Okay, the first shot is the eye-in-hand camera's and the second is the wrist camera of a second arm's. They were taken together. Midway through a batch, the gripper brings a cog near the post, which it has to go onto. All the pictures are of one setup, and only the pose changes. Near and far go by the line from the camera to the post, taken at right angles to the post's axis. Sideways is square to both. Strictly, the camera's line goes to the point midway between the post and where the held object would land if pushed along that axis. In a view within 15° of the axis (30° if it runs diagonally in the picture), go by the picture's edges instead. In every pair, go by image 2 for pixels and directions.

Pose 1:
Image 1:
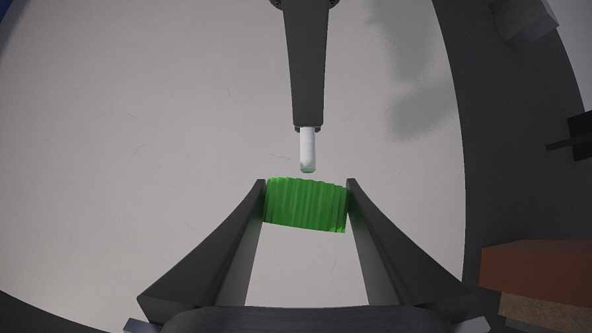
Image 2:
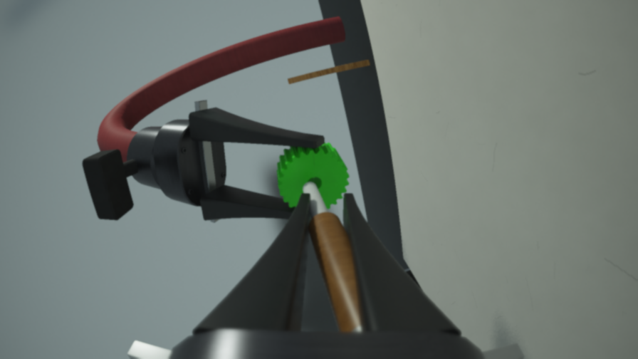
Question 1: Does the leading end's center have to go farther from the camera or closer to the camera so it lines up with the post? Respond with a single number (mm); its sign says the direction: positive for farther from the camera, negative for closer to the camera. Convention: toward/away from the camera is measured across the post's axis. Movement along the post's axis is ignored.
-1.8

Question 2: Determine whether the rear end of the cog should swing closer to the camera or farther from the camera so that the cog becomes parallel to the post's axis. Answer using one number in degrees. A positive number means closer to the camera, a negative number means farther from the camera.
-8

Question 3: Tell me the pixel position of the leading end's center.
(314,183)

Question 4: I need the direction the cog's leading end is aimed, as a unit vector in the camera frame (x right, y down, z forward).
[0.18, 0.47, -0.86]

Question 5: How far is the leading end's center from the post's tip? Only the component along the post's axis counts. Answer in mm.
7.1 mm

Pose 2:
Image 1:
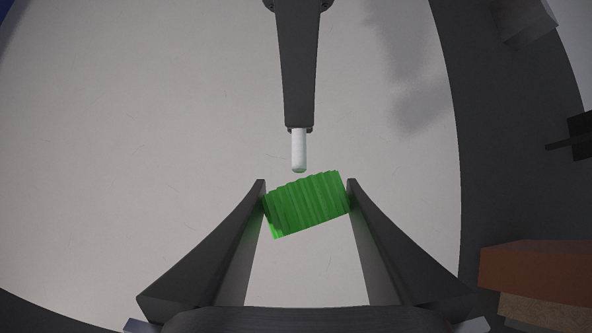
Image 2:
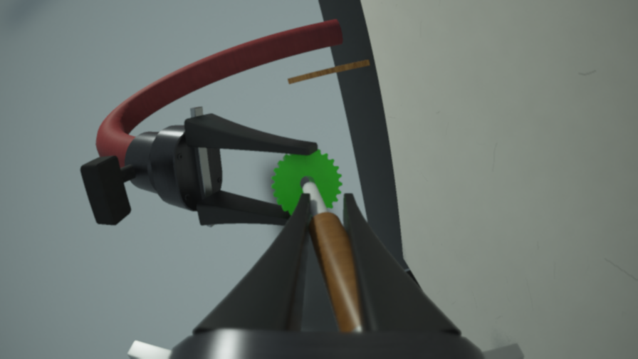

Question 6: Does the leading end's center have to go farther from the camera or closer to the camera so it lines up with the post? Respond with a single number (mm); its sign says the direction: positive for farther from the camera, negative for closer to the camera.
-0.1

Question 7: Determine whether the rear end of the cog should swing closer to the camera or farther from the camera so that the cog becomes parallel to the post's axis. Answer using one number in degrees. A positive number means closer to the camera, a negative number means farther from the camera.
18

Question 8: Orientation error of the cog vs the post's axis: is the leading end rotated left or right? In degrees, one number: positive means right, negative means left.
7

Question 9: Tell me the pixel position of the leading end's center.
(307,183)

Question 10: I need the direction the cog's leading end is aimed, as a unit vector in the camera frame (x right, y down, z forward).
[0.18, 0.01, -0.98]

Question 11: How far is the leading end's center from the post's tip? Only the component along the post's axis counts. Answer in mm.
8.2 mm

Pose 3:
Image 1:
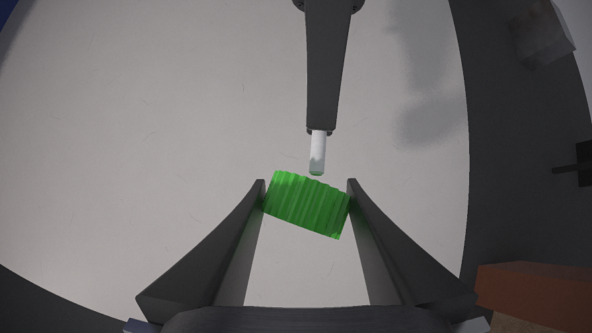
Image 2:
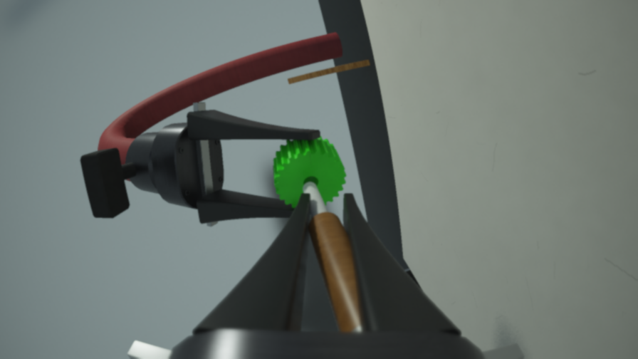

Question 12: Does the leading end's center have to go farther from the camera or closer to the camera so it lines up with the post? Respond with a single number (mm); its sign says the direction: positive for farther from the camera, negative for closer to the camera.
0.2

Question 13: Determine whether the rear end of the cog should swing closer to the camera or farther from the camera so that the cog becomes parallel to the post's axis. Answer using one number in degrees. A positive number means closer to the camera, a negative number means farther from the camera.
-14

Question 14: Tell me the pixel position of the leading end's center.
(310,182)

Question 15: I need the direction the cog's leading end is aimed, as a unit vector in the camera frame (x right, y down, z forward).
[0.17, 0.58, -0.80]

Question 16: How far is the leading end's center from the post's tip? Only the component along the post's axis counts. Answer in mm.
6.3 mm

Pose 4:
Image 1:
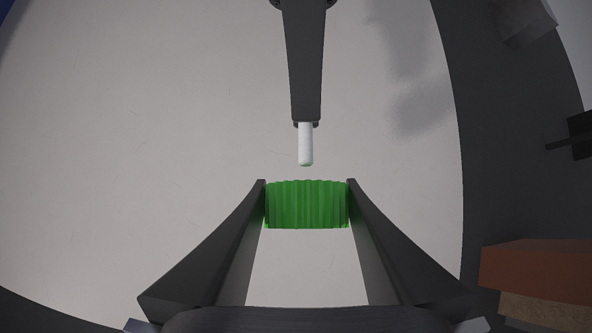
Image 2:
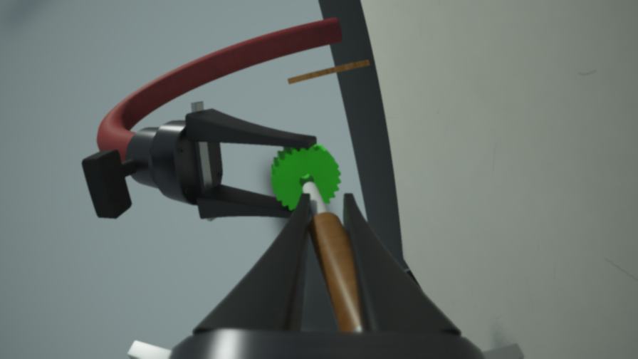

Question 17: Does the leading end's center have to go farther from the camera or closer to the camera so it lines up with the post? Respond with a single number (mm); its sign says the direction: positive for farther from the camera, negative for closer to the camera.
-0.1

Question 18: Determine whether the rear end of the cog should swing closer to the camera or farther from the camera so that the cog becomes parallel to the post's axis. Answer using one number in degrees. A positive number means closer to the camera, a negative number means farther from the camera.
0

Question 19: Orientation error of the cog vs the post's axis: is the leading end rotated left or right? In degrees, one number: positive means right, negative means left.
0

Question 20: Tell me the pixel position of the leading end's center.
(306,181)

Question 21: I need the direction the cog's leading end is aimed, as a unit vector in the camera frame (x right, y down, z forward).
[0.18, 0.34, -0.92]

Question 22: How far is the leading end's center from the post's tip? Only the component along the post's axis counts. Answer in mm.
11.9 mm

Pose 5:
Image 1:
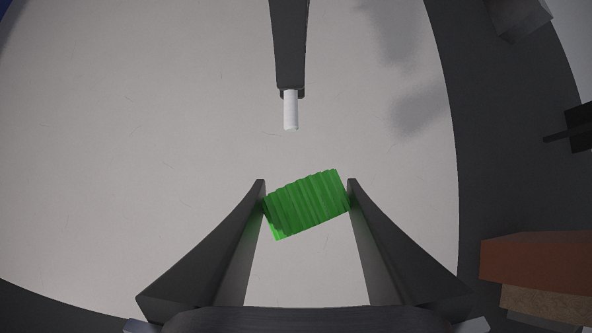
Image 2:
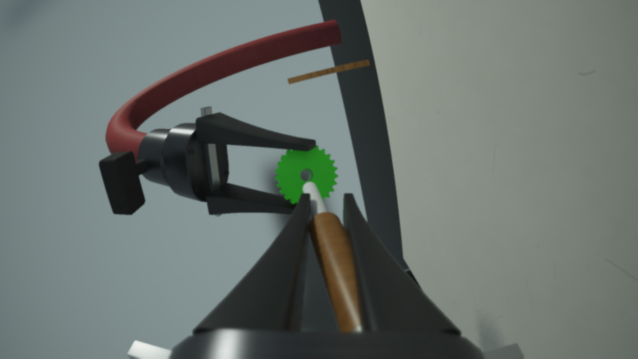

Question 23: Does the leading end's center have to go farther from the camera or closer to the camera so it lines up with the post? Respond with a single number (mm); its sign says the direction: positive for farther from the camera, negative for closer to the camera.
-4.0

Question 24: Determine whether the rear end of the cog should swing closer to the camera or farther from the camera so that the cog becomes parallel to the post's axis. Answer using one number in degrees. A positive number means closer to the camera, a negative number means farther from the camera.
20

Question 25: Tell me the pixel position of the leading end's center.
(307,175)

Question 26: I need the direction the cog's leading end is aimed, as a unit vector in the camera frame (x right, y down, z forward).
[0.16, -0.02, -0.99]

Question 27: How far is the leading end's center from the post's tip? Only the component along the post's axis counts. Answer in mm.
32.5 mm

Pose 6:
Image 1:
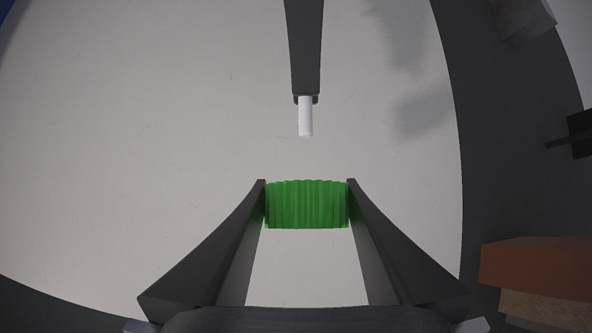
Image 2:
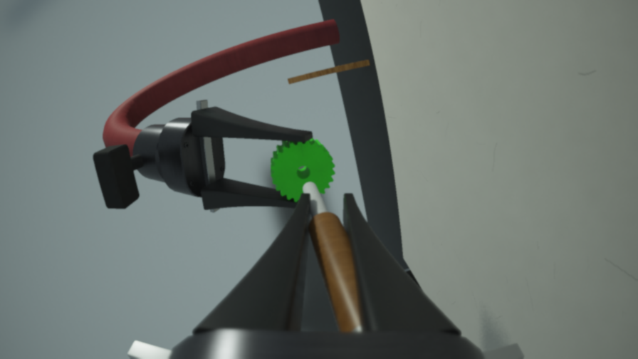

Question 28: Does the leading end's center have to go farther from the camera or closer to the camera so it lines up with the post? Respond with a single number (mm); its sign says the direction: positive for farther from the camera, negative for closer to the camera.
0.0

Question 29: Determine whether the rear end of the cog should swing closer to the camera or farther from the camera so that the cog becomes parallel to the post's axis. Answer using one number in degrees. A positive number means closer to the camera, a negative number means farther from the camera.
0

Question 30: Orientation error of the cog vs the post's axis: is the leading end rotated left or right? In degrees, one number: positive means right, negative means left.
0

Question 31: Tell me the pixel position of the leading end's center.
(303,172)

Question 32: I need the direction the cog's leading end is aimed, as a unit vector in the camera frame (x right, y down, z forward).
[0.18, 0.34, -0.92]

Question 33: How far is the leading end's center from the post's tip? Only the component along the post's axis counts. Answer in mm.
29.3 mm
